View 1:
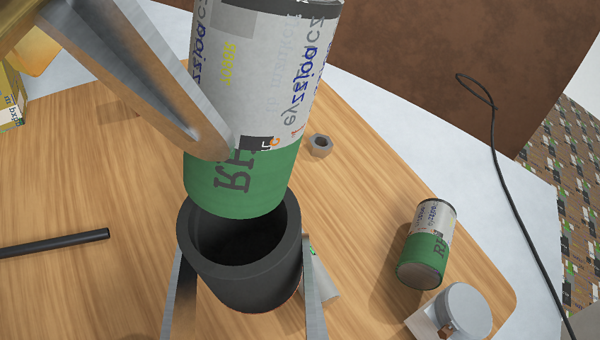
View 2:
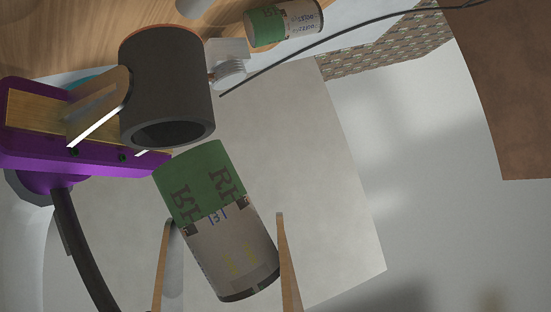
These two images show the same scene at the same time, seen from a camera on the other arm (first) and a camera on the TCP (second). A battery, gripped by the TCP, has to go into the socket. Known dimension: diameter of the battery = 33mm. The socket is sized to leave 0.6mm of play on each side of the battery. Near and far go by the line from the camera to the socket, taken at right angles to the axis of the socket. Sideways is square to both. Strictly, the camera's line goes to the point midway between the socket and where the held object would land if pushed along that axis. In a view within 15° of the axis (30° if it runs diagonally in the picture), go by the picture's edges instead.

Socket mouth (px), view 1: (236, 218)
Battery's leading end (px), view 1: (234, 179)
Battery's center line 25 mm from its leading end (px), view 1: (246, 113)
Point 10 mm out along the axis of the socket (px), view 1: (231, 202)
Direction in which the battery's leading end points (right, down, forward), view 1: [-0.23, 0.72, 0.65]
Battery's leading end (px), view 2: (185, 157)
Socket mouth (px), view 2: (168, 135)
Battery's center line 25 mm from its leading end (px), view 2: (212, 209)
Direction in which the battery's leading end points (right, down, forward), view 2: [-0.46, -0.89, 0.00]
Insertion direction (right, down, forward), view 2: [-0.20, -0.96, 0.18]
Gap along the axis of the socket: 11.9 mm
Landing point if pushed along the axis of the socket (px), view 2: (182, 130)
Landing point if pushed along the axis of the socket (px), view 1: (240, 200)
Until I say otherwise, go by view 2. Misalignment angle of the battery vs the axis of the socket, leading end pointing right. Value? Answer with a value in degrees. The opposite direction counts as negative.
-18
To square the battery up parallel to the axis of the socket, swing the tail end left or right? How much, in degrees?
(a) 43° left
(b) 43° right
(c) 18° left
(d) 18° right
c
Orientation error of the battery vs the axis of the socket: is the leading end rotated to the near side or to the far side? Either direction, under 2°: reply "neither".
Near side
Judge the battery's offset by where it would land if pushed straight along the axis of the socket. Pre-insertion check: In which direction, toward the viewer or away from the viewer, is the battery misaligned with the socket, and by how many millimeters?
Toward the viewer, 3.8 mm
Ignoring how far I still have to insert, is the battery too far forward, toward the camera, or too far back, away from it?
It's too far forward.
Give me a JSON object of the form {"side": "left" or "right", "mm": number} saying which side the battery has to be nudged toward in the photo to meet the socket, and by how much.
{"side": "left", "mm": 6.3}
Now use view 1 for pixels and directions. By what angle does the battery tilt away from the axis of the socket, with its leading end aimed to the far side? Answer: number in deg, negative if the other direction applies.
-5
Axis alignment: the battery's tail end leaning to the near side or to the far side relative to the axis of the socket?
Far side
